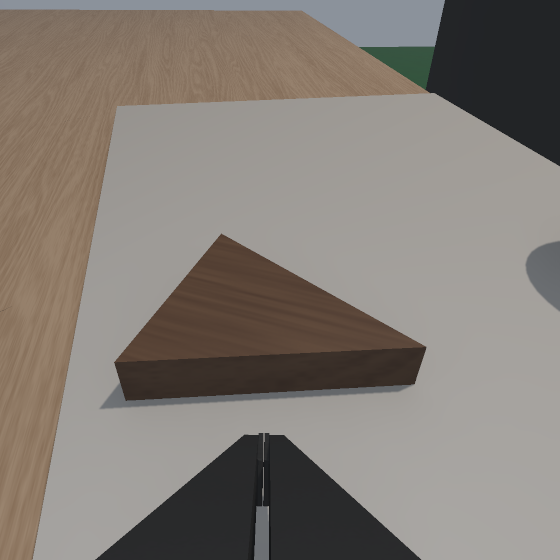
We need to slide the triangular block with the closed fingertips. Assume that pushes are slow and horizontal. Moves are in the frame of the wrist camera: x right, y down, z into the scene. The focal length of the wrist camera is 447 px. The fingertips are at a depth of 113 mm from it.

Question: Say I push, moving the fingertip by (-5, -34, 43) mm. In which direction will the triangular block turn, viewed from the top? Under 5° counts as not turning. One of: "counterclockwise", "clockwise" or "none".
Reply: none

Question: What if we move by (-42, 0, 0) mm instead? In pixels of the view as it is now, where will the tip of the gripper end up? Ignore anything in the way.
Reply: (97, 453)

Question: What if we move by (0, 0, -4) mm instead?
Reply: (263, 459)
